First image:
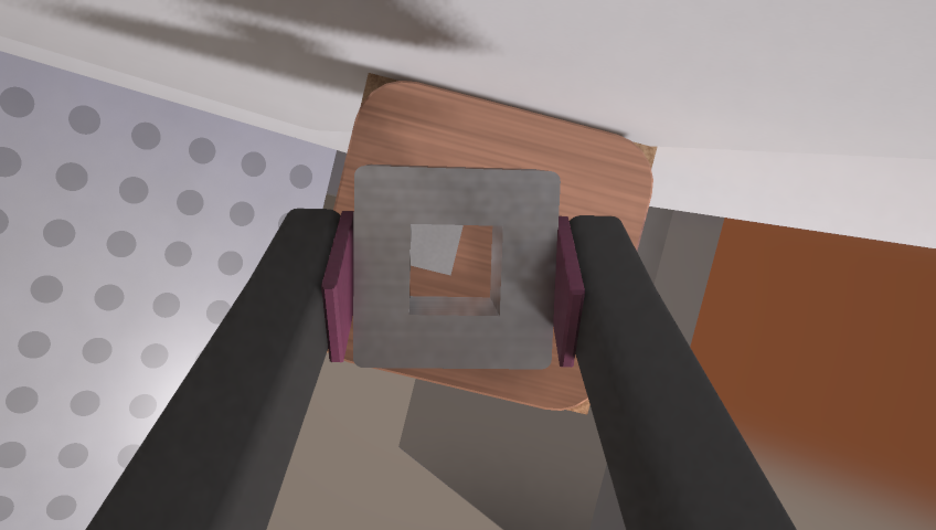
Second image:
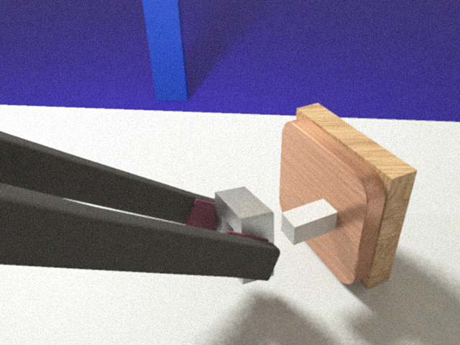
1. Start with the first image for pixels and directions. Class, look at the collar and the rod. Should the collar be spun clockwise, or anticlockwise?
clockwise

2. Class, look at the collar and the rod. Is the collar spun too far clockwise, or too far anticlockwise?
anticlockwise

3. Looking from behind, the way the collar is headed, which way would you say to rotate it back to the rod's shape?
Clockwise.

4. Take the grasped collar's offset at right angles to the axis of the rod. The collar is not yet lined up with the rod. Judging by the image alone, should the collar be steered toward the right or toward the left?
Toward the left

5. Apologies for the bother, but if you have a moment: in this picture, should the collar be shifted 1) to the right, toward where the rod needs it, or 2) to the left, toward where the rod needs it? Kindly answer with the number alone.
2

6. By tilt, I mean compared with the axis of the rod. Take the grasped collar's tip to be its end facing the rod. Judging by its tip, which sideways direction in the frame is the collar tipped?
Left

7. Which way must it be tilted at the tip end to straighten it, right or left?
right

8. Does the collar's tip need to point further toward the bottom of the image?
Yes

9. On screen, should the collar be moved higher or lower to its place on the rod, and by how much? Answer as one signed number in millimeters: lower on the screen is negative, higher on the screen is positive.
+2.7 mm

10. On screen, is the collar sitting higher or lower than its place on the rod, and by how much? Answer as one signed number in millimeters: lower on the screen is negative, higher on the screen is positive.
-2.7 mm
